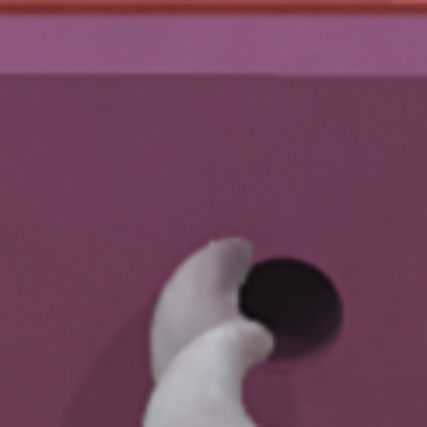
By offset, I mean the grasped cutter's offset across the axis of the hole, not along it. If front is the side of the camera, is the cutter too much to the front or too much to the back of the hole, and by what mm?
Too much to the front, 5.2 mm.
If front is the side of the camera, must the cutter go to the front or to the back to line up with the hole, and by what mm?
To the back, 5.2 mm.
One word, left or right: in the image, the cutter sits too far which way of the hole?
left
